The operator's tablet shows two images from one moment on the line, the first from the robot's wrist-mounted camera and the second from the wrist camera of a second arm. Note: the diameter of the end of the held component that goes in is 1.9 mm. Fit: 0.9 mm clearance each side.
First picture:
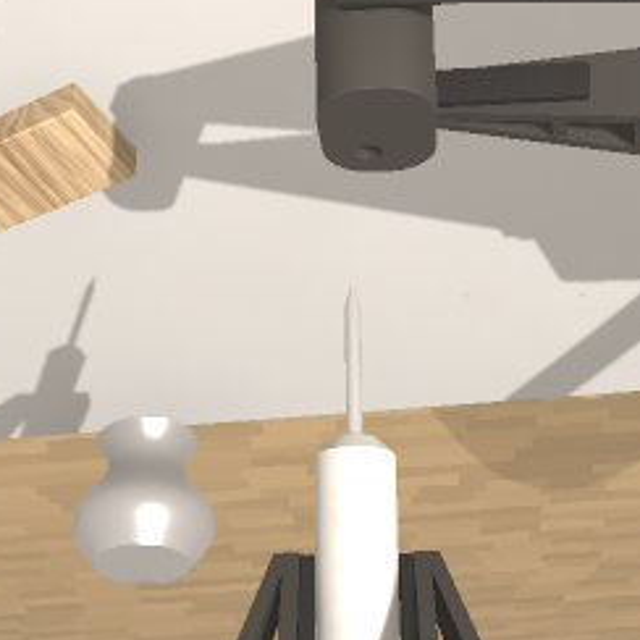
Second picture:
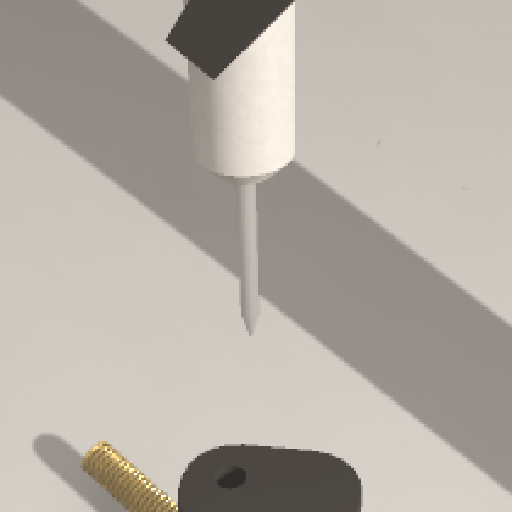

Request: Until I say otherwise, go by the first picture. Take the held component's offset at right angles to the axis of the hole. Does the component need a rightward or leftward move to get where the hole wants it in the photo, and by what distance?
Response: Rightward, 2.2 mm
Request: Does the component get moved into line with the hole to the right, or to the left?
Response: right
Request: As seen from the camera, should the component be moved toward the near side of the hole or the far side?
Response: far
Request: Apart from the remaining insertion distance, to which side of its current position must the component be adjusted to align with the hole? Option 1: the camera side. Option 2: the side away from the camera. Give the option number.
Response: 2
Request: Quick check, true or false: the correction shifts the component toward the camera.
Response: False
